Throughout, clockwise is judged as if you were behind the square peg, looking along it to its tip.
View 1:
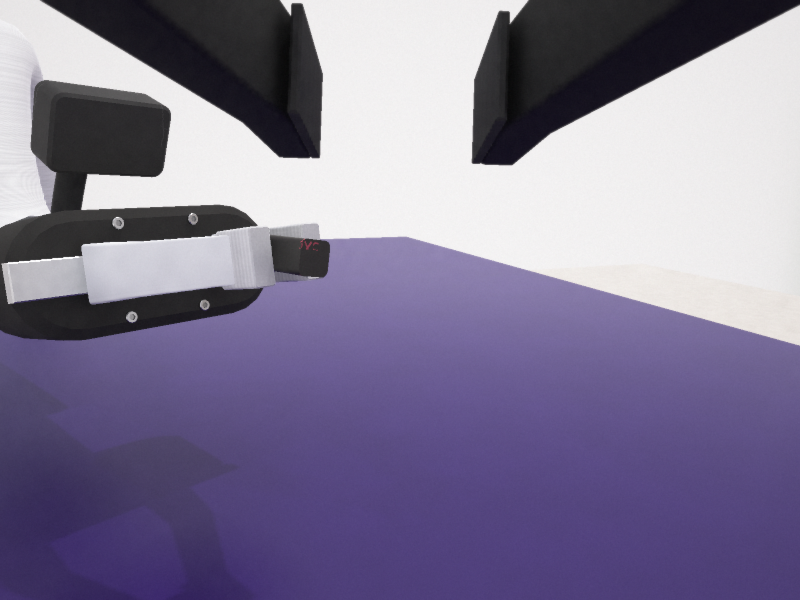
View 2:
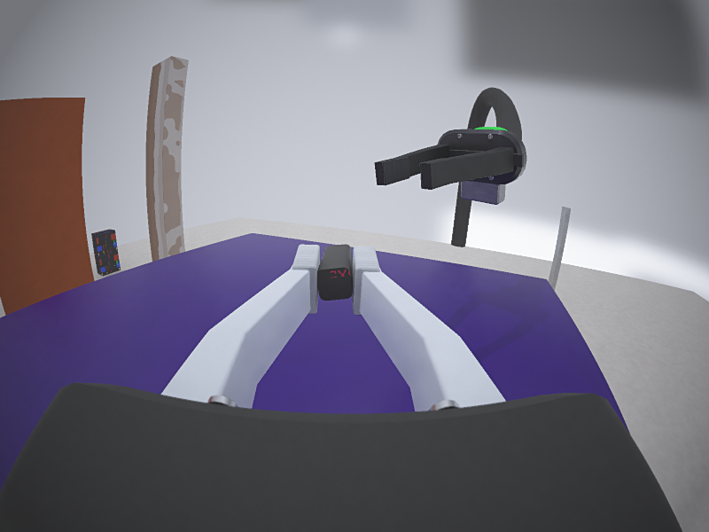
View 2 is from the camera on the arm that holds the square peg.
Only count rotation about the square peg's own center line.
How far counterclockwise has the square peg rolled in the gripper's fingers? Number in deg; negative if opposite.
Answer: 9
